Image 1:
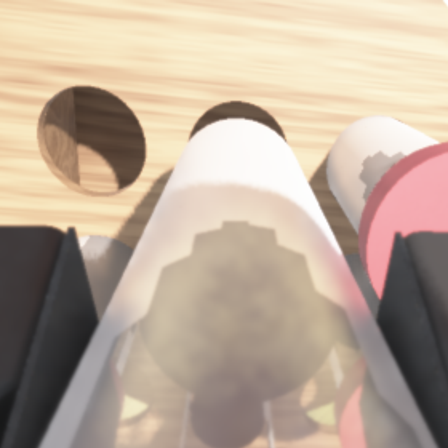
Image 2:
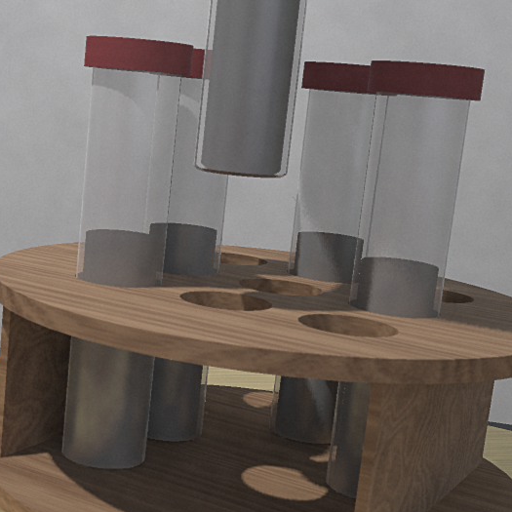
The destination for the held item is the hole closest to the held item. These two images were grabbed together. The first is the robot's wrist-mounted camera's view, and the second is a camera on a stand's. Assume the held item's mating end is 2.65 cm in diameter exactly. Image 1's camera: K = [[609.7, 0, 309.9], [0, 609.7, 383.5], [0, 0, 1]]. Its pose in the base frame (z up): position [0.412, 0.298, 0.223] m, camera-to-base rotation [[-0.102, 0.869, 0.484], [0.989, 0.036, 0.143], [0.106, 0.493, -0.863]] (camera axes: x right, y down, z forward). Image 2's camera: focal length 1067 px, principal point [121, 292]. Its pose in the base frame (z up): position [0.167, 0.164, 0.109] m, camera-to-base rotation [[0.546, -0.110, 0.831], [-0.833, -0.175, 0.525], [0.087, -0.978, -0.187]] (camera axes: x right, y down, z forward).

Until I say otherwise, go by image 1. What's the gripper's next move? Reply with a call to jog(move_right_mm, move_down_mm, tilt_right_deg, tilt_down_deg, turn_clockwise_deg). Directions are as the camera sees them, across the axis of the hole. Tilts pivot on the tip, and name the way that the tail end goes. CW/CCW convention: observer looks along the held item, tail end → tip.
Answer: jog(0.1, 0.2, 0, 0, 0)
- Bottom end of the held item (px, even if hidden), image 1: [239, 185]
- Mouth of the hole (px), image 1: [238, 156]
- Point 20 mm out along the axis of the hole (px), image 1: [239, 171]
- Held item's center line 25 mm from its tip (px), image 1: [239, 215]
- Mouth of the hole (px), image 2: [226, 300]
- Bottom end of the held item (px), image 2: [239, 172]
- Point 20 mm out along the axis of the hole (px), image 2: [233, 232]
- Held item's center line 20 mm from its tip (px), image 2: [247, 101]
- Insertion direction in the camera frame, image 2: [-0.09, 0.98, 0.19]
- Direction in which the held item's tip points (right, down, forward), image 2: [-0.09, 0.98, 0.19]
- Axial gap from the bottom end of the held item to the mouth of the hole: 37.0 mm
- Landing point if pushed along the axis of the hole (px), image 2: [226, 300]
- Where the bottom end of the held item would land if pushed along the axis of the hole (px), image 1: [238, 156]
